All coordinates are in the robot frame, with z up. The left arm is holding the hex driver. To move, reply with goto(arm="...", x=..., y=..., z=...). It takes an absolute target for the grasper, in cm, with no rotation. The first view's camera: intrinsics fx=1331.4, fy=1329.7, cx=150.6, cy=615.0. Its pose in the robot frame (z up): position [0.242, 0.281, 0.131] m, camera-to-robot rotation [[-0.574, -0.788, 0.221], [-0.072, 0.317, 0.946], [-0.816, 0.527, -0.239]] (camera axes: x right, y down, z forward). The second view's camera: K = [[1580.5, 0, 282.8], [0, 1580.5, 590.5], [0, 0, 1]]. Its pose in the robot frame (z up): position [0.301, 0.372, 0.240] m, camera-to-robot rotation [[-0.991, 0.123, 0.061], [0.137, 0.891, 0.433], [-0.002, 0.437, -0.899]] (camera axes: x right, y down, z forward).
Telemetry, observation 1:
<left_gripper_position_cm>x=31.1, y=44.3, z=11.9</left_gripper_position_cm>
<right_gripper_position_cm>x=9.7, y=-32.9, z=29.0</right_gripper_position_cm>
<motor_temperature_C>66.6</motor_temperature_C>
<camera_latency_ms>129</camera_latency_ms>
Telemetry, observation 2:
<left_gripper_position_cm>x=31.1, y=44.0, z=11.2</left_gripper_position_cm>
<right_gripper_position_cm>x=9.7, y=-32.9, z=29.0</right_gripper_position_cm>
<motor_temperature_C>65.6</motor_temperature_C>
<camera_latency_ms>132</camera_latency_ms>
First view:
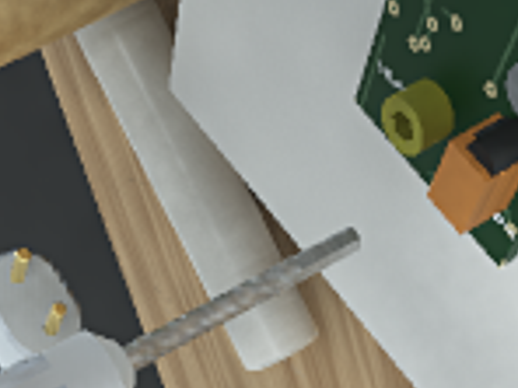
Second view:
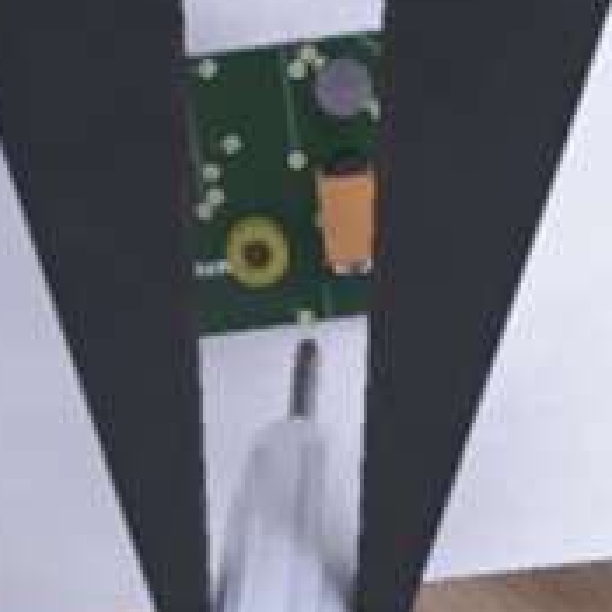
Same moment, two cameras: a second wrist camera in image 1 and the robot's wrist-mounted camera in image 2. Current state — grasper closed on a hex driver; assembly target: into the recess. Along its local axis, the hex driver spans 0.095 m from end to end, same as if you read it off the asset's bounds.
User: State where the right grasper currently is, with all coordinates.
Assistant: x=9.7, y=-32.9, z=29.0
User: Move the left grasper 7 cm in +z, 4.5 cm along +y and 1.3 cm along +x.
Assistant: goto(arm="left", x=32.4, y=48.5, z=18.2)
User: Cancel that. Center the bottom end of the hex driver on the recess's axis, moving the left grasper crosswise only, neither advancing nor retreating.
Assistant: goto(arm="left", x=31.6, y=42.9, z=11.2)
